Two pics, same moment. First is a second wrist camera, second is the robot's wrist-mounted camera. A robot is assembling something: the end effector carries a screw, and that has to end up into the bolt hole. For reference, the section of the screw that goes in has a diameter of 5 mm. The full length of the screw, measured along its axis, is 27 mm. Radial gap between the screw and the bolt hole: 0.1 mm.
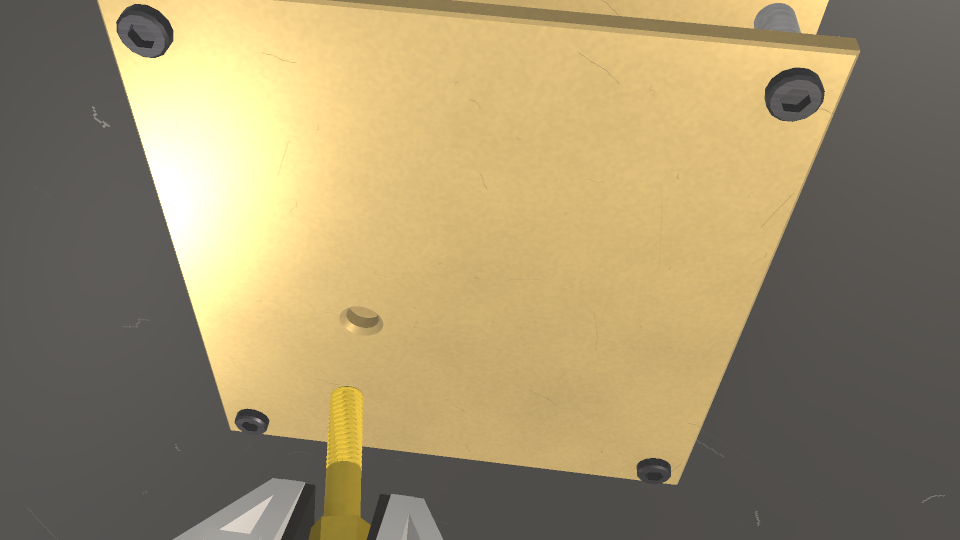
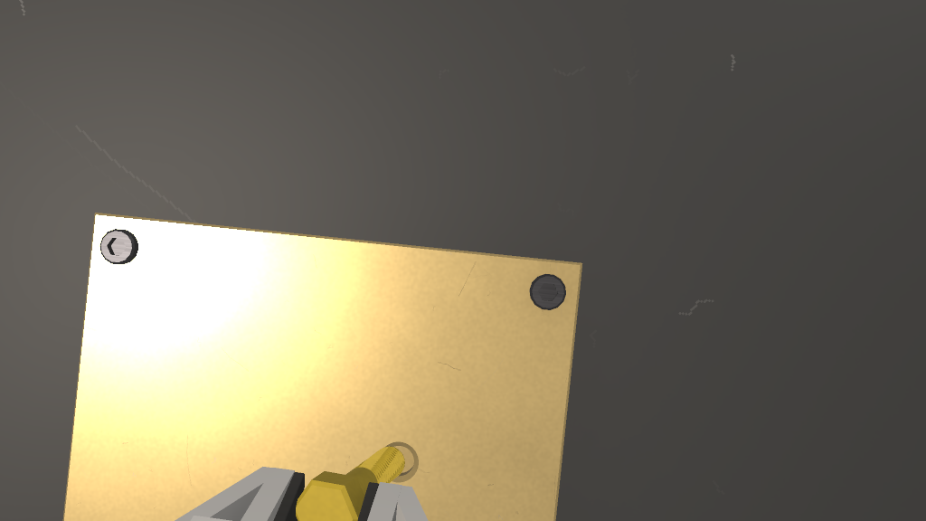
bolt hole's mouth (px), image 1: (361, 321)
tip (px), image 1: (346, 395)
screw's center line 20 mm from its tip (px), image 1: (342, 516)
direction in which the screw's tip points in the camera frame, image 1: [-0.08, -0.70, 0.71]
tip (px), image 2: (390, 461)
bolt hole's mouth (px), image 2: (398, 462)
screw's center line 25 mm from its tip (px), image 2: (329, 509)
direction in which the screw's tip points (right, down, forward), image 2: [0.23, -0.01, 0.97]
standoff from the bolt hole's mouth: 12.1 mm
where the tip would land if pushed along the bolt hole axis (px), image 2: (399, 444)
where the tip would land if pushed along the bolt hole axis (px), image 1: (363, 333)

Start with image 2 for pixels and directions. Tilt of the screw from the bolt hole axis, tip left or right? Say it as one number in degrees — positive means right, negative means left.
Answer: 11

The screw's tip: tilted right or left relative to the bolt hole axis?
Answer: right

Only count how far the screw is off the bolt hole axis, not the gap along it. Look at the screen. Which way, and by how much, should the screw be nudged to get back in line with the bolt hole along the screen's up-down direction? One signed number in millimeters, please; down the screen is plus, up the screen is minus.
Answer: +3.1 mm

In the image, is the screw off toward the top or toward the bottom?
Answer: Top
